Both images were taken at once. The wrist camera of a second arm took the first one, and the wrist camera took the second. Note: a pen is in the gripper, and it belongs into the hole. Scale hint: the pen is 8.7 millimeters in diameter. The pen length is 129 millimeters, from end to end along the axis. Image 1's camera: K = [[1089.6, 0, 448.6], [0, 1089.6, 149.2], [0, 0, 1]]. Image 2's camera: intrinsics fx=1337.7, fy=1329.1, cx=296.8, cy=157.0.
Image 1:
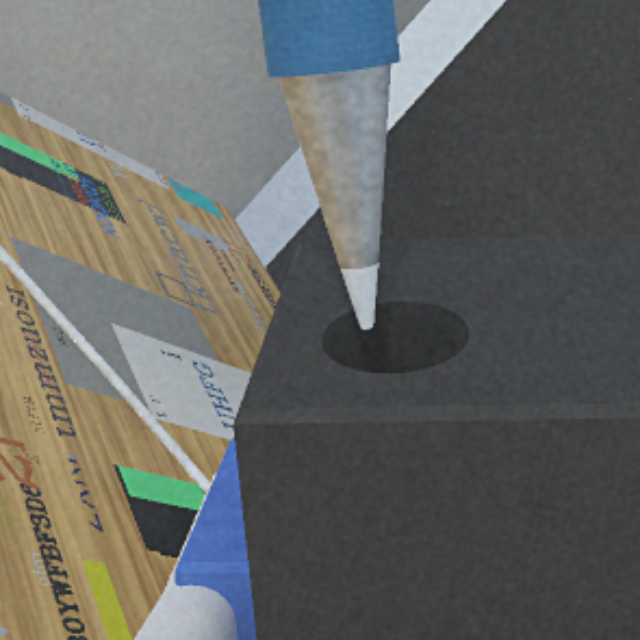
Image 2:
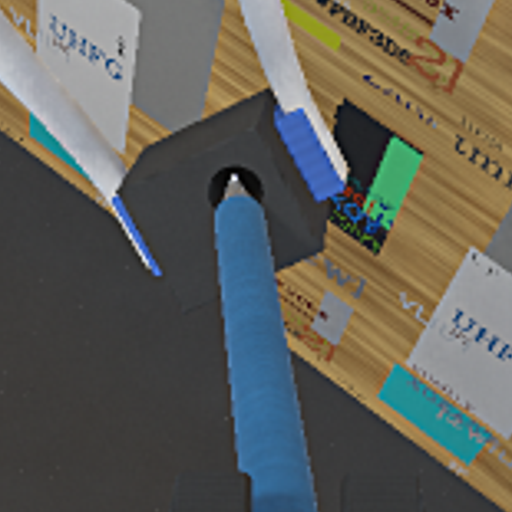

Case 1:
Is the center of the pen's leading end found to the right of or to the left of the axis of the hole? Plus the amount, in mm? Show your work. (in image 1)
Leading end at x=367, y=327, hole at x=395, y=335
Gap along the axis ≈ 2.5 mm
Pushed straight in, it lands at x=369, y=359
Its miss has a component of 27.8 px to the left
Scale that way ≈ 14.35 px/mm
Offset = 27.8 / 14.35 = 1.9 mm
So: left, 1.9 mm
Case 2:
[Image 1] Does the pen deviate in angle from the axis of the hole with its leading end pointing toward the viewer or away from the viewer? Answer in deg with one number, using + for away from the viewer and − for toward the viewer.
-11
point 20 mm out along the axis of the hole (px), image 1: x=381, y=62
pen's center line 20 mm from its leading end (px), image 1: x=330, y=32
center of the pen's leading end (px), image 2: x=233, y=177
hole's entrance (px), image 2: x=235, y=192
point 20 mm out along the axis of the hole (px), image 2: x=223, y=226
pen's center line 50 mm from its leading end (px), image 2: x=251, y=308
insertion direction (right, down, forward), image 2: [0.06, -0.27, 0.96]
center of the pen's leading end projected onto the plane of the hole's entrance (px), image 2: x=235, y=173
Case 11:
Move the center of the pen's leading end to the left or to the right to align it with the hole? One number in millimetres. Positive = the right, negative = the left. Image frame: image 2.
1.3
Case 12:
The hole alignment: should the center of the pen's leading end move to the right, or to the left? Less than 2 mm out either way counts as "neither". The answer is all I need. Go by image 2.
neither
